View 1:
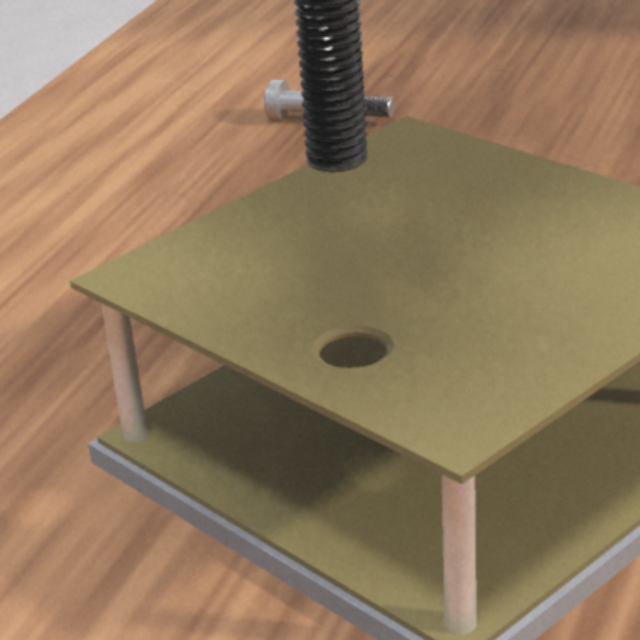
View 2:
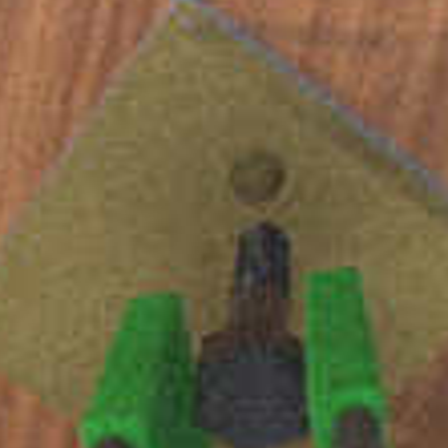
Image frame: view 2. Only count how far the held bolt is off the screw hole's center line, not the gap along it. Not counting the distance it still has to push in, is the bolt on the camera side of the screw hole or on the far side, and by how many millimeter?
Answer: On the far side, 3.7 mm.
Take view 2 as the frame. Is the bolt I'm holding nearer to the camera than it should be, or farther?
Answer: It's farther than it should be.
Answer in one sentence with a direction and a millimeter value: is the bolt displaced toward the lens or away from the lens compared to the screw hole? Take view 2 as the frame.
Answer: It is displaced 3.7 mm away from the lens.
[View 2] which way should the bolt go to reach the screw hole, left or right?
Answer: left
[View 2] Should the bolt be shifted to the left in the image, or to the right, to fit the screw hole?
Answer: It should be shifted to the left.
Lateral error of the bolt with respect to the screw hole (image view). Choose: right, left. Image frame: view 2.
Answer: Right
